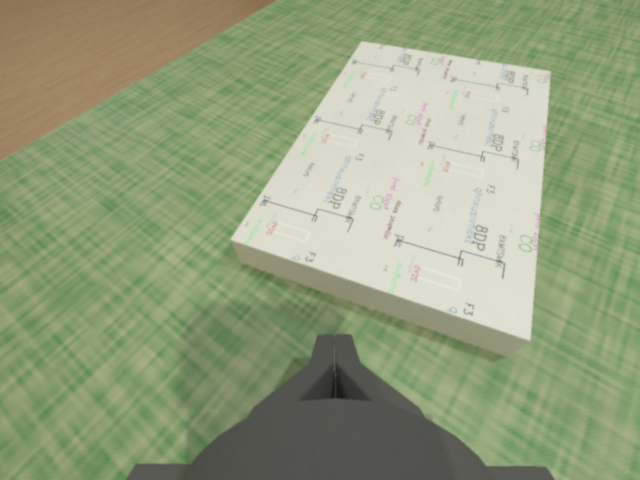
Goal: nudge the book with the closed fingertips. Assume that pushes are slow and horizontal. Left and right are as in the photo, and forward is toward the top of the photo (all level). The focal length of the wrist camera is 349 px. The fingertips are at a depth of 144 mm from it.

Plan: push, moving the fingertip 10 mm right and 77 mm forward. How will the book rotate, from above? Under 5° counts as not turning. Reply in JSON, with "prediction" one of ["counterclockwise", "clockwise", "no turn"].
{"prediction": "clockwise"}

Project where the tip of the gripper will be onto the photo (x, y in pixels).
(350, 210)

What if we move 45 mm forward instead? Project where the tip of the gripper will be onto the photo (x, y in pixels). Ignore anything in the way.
(332, 263)
